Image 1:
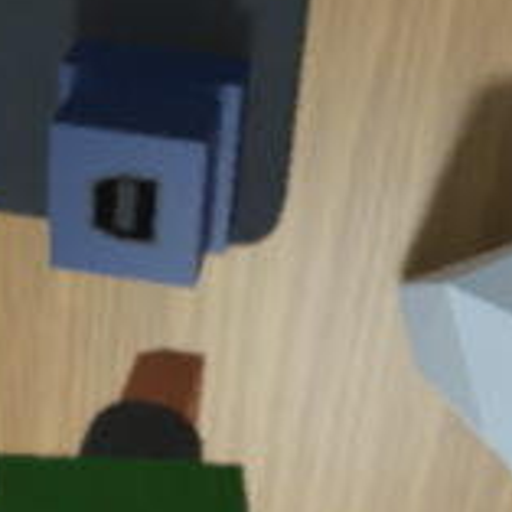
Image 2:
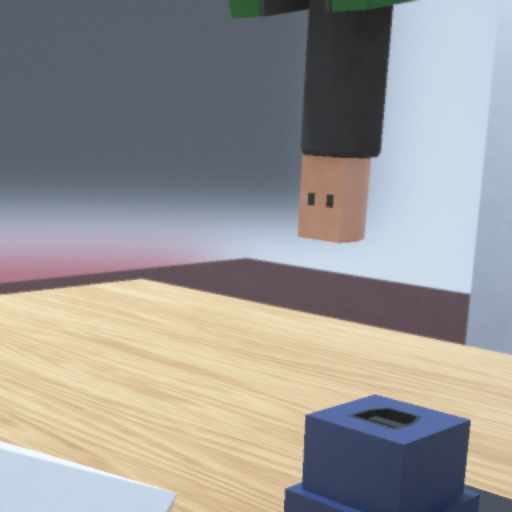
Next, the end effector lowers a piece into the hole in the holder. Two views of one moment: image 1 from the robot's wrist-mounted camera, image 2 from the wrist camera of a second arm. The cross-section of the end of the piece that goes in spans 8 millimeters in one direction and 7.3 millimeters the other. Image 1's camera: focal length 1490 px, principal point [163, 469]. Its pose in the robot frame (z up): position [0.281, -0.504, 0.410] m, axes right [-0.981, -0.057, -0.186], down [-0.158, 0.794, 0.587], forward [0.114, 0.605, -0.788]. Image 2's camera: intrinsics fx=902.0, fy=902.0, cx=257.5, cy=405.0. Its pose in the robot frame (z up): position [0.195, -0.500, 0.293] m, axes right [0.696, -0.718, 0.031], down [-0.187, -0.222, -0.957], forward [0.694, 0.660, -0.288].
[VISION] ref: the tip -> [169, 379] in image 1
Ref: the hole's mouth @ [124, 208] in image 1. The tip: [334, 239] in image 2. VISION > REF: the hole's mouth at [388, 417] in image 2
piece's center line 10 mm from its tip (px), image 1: [150, 430]
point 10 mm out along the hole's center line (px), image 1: [106, 246]
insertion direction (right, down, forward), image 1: [0.19, -0.59, 0.79]
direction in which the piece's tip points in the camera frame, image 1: [0.20, -0.57, 0.80]
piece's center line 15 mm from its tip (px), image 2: [341, 133]
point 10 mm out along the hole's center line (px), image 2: [392, 357]
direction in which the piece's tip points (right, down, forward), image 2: [-0.05, 0.96, 0.29]
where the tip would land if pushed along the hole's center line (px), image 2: [323, 425]
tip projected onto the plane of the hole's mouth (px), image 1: [213, 251]
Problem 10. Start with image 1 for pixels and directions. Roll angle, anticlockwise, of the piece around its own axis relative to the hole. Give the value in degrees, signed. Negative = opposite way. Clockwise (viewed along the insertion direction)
-1
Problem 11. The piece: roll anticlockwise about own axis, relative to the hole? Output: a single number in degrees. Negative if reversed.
-1
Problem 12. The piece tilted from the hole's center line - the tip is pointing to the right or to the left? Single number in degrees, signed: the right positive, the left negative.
1
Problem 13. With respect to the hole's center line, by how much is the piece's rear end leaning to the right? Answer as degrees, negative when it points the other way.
-1
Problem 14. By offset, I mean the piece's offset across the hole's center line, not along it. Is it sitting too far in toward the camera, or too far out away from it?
Too far out away from it
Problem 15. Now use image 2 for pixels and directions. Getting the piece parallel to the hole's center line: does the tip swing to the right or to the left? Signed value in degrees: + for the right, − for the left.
1
